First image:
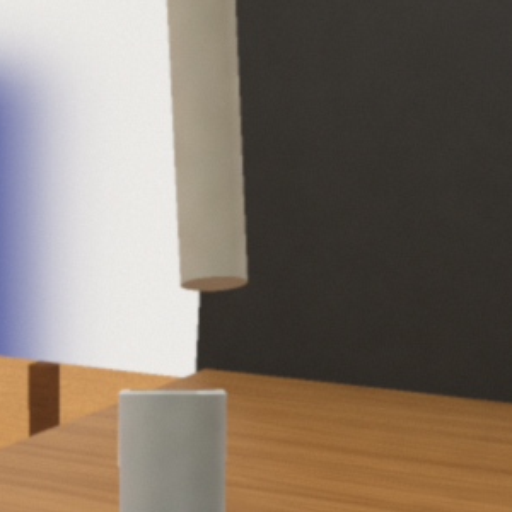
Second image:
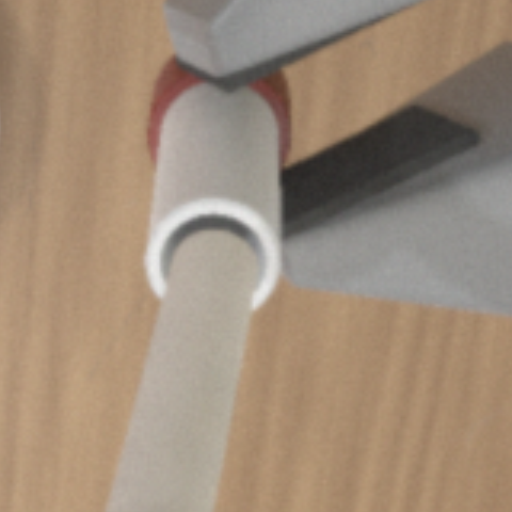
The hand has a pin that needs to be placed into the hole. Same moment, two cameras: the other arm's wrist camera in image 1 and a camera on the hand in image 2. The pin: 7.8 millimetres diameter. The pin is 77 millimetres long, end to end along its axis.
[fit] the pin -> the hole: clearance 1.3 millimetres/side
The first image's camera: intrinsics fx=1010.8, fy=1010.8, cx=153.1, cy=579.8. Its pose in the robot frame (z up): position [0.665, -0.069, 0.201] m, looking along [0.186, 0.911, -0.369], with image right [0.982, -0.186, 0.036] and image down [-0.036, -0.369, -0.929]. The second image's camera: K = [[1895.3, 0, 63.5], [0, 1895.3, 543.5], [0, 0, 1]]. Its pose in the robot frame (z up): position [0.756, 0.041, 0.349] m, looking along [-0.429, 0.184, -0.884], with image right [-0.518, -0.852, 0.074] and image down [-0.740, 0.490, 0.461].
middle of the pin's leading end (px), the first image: x=213, y=283
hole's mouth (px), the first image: x=172, y=390
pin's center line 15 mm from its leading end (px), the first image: x=207, y=150
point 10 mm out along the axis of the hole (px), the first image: x=172, y=303
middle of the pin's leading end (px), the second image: x=215, y=268
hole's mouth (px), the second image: x=213, y=263
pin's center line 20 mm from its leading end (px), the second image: x=187, y=391
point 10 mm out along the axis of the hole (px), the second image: x=210, y=309
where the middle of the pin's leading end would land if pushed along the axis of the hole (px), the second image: x=217, y=214
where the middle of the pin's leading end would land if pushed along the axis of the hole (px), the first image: x=212, y=390
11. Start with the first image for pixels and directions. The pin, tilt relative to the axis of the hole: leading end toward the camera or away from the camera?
toward
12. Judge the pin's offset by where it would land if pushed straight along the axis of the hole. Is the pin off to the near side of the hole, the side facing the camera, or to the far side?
near
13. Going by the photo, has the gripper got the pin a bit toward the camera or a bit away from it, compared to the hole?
A bit toward the camera, 1.8 mm.
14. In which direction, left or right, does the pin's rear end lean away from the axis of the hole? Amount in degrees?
3° left
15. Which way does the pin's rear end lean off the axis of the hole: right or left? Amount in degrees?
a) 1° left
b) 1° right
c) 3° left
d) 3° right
c
